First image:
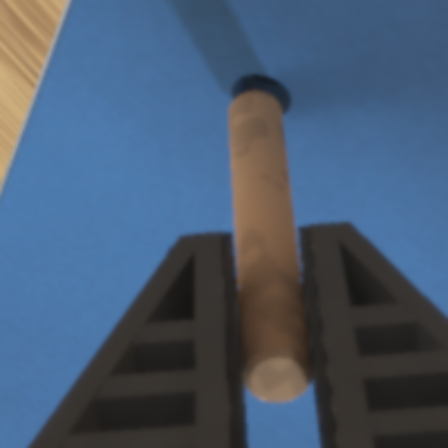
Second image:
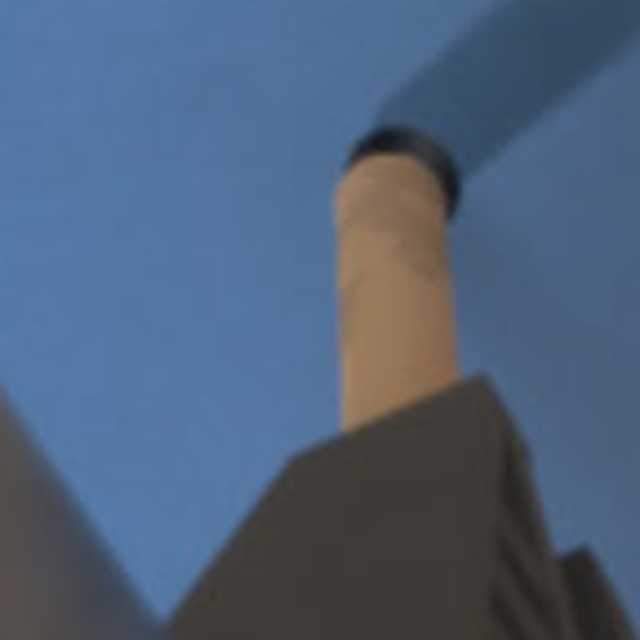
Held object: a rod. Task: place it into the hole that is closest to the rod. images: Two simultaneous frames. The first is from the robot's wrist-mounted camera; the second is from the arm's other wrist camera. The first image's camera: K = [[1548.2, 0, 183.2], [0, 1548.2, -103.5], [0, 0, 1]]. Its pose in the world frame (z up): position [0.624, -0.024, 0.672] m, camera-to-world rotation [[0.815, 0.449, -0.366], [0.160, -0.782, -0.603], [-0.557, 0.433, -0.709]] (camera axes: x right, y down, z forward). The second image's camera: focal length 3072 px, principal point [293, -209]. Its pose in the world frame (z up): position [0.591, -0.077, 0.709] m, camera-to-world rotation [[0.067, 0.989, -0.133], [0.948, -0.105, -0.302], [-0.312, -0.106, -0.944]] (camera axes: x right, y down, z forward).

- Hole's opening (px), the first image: [261, 96]
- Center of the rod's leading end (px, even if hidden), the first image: [254, 111]
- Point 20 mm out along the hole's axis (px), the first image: [204, 289]
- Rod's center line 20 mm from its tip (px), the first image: [268, 262]
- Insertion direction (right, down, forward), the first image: [0.25, -0.61, 0.76]
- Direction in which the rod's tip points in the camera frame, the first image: [0.00, -0.40, 0.92]
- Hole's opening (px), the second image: [402, 183]
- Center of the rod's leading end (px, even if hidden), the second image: [389, 195]
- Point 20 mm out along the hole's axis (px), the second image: [240, 390]
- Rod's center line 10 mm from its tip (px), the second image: [397, 332]
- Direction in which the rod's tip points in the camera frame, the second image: [0.00, -0.40, 0.92]
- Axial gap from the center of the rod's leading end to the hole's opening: 1.8 mm
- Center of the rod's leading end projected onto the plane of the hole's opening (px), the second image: [401, 179]
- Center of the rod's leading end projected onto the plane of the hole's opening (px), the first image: [259, 96]
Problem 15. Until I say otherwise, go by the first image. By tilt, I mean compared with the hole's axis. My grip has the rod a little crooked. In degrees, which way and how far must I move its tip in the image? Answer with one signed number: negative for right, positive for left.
-11°
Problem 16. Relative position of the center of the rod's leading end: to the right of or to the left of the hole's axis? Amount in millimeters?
0.2 mm left
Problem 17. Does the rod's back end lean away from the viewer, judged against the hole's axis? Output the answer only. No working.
No
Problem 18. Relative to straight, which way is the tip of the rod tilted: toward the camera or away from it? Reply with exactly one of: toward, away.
away
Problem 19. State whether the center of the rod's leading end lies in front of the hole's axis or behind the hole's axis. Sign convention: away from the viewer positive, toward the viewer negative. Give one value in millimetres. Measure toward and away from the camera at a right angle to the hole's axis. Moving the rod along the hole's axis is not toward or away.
0.0
